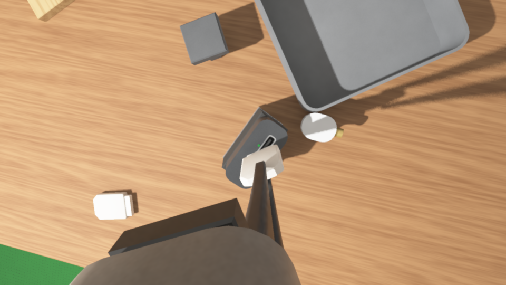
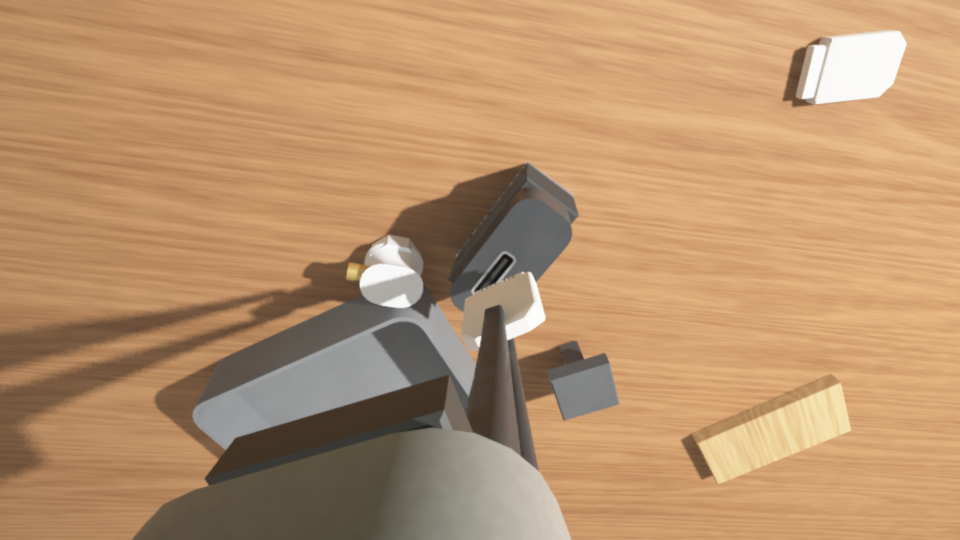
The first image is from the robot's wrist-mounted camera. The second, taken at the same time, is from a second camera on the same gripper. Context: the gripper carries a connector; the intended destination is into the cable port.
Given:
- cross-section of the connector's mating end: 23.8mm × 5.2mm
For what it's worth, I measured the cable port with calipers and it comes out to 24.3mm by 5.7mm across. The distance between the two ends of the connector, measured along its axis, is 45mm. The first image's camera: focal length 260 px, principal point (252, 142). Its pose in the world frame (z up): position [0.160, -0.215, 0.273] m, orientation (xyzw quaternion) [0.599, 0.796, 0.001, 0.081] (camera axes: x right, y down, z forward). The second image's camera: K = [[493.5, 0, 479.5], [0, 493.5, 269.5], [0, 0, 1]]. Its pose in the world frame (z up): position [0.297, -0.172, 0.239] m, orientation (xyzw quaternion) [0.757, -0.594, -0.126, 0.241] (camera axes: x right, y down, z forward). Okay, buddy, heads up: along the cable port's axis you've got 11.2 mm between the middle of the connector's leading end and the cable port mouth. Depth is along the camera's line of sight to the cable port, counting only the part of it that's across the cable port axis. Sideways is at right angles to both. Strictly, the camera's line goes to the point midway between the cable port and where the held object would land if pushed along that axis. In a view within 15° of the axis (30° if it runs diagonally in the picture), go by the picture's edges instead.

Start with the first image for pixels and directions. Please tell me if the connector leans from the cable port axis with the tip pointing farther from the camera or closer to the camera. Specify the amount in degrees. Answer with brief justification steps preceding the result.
Tip at (261, 152)
10 mm back along its center line: (261, 157)
If it were straight, that would be at (262, 156)
The difference has a component of 0.7 px farther from the camera
At about 1.24 px/mm, that's 0.7 / 1.24 = 0.6 mm
Its rear end leans asin(0.6 / 10) = 3° that way, so its tip points closer to the camera
Answer: 3 degrees closer
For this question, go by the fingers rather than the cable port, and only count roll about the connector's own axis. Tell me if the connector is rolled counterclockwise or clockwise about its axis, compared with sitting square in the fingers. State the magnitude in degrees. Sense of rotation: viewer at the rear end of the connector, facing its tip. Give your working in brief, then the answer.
Across its tip, its midline runs from (247, 158) to (274, 146)
Square in the fingers, that would run from (247, 157) to (275, 148)
So it's rolled about 6° counterclockwise
Answer: 6 degrees counterclockwise
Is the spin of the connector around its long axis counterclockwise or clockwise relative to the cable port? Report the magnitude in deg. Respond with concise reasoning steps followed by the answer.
Across its tip, its midline runs from (247, 158) to (274, 146)
Matched to the cable port, that would run from (252, 163) to (270, 141)
So it's rolled about 29° clockwise
Answer: 29 degrees clockwise
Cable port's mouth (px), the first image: (264, 149)
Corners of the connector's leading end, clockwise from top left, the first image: (246, 155), (273, 144), (275, 149), (249, 161)
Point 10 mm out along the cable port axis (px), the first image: (265, 152)
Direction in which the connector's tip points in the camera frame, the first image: [0.02, -0.32, 0.95]
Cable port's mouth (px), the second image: (493, 276)
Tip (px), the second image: (500, 287)
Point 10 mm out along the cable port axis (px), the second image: (491, 285)
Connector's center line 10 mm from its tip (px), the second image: (500, 296)
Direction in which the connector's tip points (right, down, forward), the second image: [0.02, -0.32, 0.95]
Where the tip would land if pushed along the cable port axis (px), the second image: (501, 276)
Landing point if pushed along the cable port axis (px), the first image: (259, 149)
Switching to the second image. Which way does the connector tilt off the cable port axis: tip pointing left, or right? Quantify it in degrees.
4 degrees left
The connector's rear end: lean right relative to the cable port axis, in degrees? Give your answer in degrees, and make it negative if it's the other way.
4
